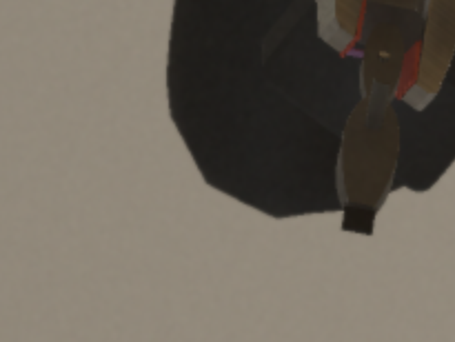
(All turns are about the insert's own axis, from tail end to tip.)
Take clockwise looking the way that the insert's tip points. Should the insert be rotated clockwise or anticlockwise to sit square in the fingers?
Anticlockwise

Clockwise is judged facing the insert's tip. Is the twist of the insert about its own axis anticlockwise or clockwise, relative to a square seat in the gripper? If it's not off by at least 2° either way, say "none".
Anticlockwise

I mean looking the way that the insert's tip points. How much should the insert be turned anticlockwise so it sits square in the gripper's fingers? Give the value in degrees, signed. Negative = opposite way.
28
